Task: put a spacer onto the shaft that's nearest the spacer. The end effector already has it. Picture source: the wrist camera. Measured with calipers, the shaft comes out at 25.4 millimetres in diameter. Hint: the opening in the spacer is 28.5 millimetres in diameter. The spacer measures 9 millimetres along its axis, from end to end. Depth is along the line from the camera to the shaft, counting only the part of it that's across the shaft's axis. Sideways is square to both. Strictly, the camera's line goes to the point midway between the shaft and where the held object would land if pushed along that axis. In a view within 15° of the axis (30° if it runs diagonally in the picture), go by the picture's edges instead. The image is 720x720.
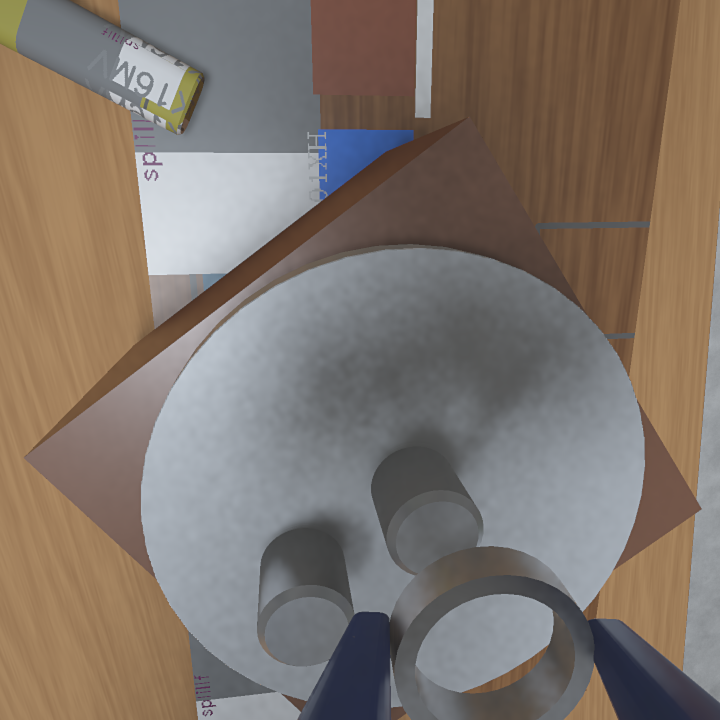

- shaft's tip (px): [437, 539]
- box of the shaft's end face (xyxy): [395, 501, 478, 575]
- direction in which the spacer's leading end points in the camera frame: [-0.07, -0.21, 0.97]

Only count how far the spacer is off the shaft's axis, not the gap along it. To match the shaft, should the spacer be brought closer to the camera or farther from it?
Farther

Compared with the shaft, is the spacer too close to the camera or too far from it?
Too close
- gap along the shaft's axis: 34.3 mm

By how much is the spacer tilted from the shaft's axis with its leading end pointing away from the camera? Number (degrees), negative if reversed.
+5
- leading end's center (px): [480, 629]
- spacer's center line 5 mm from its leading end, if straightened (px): [490, 650]
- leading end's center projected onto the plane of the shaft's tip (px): [433, 528]
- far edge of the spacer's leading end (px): [512, 699]
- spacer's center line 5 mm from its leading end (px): [488, 648]
